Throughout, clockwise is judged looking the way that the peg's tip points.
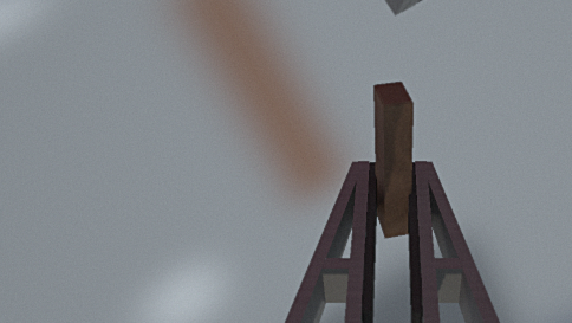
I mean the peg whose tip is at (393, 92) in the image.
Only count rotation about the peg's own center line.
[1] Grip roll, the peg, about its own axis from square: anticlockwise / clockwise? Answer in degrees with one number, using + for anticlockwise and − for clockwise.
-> -14.3

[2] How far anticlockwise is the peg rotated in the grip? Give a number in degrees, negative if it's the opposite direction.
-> -14.3
